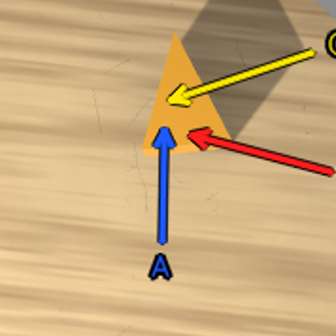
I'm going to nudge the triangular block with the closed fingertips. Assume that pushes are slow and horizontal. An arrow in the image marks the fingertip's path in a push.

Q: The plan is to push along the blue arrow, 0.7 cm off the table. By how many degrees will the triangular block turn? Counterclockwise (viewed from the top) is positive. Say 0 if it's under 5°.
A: -26
